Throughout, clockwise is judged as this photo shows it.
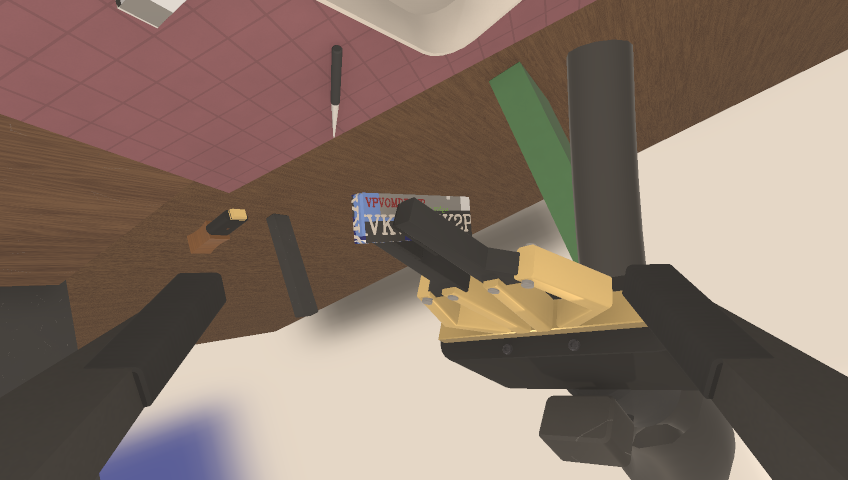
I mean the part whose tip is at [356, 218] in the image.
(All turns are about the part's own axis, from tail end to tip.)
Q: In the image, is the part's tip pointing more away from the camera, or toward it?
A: Toward
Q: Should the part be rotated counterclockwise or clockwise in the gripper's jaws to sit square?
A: Counterclockwise
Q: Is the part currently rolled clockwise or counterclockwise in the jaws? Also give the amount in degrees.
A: Clockwise, 8.6°
